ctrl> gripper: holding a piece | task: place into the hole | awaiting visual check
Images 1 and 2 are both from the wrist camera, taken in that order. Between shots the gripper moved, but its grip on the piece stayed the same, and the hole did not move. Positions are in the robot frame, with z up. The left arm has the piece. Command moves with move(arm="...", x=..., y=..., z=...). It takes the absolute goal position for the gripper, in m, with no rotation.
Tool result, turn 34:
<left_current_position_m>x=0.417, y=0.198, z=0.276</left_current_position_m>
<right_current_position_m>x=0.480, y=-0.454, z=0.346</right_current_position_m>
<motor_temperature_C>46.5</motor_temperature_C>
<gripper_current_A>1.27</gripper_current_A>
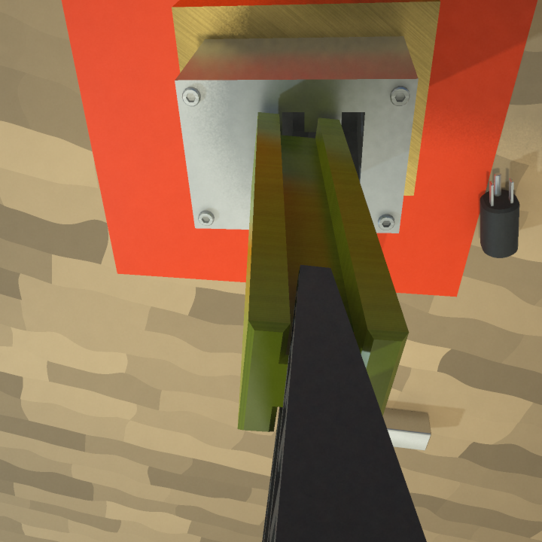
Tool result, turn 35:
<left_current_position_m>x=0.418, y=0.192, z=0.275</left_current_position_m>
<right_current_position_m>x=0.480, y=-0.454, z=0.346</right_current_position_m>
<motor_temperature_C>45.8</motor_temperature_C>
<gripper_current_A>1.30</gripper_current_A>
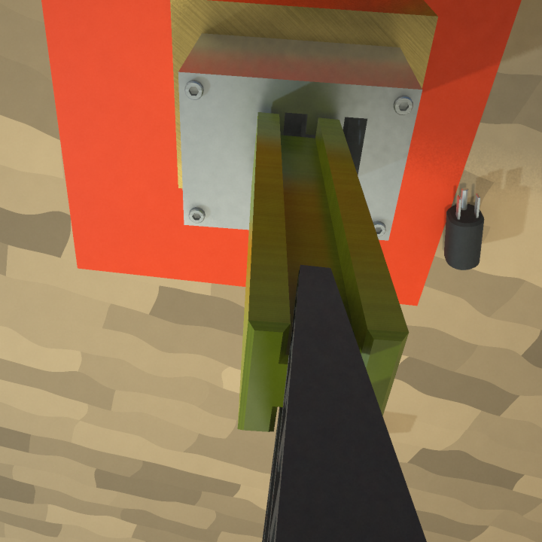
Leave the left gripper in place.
move(arm="left", x=0.418, y=0.192, z=0.275)
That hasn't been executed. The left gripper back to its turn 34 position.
move(arm="left", x=0.417, y=0.198, z=0.276)
